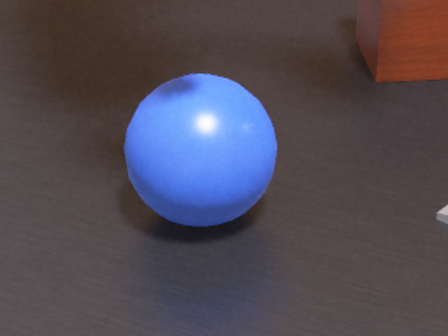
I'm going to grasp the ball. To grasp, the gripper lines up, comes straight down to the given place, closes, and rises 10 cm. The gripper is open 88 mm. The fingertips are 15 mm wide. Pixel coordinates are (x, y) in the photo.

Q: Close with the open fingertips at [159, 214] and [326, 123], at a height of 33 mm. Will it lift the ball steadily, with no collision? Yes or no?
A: No
